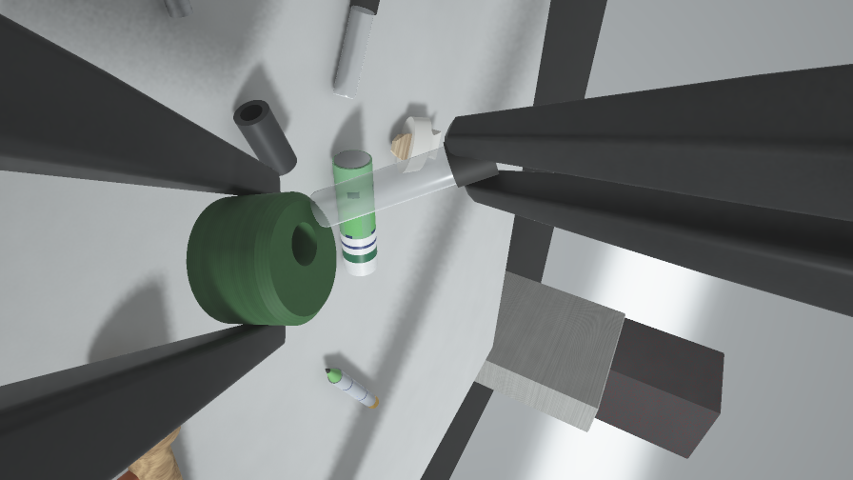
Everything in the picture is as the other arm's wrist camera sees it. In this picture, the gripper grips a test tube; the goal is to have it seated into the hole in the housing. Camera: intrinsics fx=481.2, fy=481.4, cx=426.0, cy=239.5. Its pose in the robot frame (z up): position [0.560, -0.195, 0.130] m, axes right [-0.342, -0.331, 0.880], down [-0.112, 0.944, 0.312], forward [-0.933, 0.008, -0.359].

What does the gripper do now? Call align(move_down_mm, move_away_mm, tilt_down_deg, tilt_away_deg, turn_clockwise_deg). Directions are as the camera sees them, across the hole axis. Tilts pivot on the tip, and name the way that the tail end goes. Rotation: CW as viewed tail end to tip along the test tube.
align(8.2, -4.6, 15, -11, 0)
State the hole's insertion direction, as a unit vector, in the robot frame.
[0.00, 0.35, -0.94]
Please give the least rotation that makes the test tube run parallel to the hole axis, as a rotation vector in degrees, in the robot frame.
[-17, 7, 3]
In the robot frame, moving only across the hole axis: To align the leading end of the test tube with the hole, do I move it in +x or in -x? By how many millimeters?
+x, 3.2 mm
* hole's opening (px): (304, 244)
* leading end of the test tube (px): (318, 210)
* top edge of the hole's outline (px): (303, 222)
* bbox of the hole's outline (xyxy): [291, 222, 317, 266]
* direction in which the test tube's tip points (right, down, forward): [-0.94, 0.30, 0.16]
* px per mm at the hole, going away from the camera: 2.3
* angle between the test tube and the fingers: 32 degrees
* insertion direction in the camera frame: [-0.94, 0.03, 0.34]
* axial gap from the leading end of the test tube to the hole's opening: 1.5 mm
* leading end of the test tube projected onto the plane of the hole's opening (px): (313, 210)
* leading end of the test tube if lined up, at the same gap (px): (310, 244)
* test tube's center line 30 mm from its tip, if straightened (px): (429, 203)
